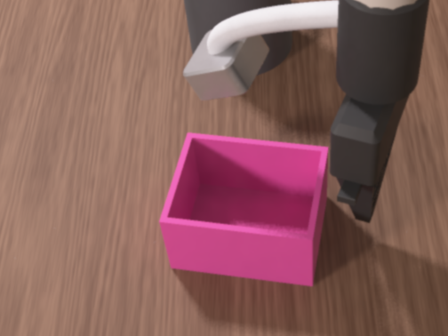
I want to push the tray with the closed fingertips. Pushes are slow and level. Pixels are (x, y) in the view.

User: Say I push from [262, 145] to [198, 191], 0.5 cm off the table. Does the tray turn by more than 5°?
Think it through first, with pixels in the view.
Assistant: In the view, it goes mostly left.
The center of mass is at [249, 212]. Projected to the push's height, it's at [250, 227].
The push's line passes above the center of mass.
Pushing left, above the center of mass, turns it counterclockwise.
Answer: Yes
